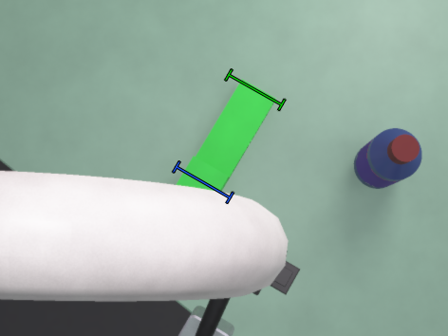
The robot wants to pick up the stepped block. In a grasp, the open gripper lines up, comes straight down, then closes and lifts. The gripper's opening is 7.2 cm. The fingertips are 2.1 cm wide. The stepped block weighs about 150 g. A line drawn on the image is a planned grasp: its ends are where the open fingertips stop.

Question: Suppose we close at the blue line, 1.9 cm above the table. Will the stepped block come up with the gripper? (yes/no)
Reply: yes
